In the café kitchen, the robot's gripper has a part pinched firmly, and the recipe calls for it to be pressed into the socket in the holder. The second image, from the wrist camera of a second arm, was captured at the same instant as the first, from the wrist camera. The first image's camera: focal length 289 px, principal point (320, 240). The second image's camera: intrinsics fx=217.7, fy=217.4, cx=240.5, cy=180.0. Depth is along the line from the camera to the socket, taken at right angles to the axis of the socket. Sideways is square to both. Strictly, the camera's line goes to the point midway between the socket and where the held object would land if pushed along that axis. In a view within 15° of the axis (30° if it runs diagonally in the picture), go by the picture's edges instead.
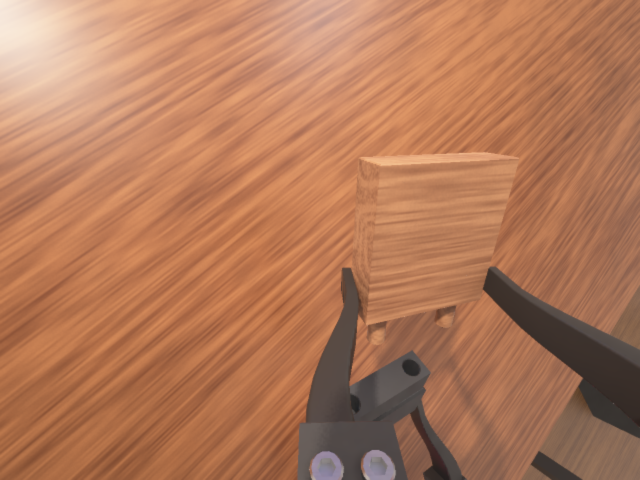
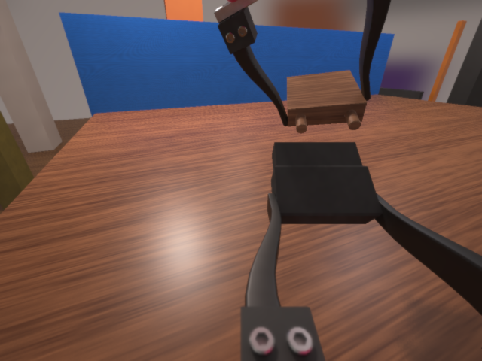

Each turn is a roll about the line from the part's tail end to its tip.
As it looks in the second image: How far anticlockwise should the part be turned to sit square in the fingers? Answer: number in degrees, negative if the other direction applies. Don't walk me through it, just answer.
16.5
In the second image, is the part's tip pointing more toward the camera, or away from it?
Toward
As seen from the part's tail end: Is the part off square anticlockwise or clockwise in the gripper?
Anticlockwise
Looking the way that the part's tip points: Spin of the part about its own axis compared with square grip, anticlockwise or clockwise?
Anticlockwise
